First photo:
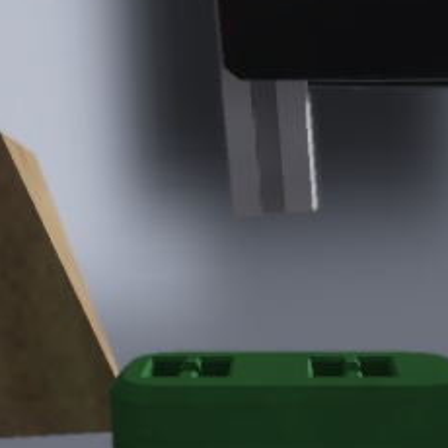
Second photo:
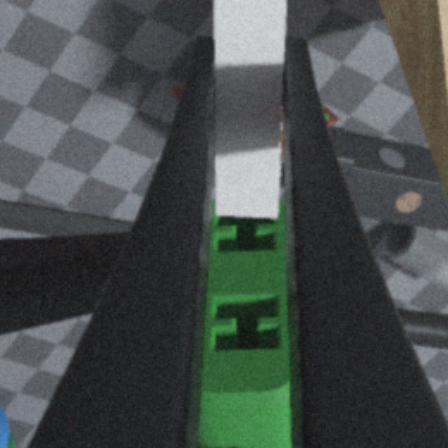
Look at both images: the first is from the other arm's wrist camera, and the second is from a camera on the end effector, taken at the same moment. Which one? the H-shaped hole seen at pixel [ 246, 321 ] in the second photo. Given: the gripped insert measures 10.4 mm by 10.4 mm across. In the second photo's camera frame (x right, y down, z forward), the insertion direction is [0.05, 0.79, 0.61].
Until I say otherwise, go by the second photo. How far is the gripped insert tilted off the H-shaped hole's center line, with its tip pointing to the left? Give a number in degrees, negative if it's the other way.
+4
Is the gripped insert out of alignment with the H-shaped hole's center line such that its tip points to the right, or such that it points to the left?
left
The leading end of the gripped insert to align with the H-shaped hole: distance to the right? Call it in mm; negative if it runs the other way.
-2.1
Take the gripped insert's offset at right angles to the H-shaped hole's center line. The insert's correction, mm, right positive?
-2.1 mm
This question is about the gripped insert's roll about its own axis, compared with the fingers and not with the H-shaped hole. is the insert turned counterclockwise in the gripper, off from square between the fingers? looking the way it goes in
no
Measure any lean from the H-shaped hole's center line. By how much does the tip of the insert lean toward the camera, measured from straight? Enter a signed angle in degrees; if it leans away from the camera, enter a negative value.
4°
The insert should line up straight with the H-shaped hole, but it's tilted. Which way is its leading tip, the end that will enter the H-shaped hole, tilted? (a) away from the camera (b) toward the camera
b
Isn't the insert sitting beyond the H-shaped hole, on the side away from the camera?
Yes
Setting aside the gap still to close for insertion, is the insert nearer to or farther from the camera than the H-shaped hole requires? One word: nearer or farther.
farther
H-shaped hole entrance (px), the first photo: (351, 366)
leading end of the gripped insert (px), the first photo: (276, 212)
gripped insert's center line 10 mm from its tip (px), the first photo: (270, 134)
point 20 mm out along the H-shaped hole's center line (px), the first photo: (354, 219)
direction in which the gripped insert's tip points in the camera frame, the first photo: [0.08, 0.96, 0.28]
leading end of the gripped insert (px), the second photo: (248, 196)
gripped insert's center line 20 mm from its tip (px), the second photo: (250, 101)
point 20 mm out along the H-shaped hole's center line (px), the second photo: (239, 244)
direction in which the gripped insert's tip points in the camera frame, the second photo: [-0.01, 0.84, 0.55]
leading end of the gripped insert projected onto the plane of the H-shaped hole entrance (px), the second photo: (254, 276)
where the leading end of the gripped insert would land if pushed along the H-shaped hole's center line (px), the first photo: (277, 363)
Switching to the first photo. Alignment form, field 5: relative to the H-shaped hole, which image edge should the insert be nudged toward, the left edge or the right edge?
Right edge
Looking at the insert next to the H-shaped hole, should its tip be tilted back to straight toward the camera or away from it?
Its tip should be tilted back away from the camera.
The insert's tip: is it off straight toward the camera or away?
Toward, by 4°.
